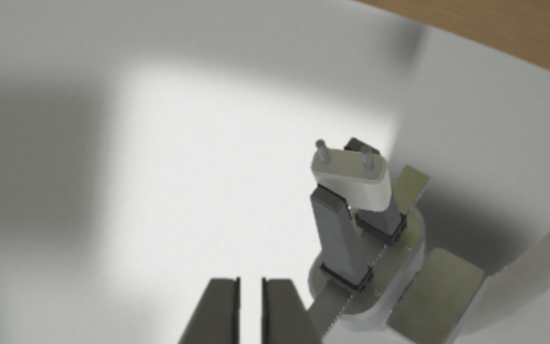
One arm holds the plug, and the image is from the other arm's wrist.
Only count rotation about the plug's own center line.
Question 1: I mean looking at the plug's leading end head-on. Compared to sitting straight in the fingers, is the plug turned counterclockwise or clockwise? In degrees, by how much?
21° counterclockwise
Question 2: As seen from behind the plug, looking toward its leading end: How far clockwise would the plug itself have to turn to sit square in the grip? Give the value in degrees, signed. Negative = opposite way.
-21
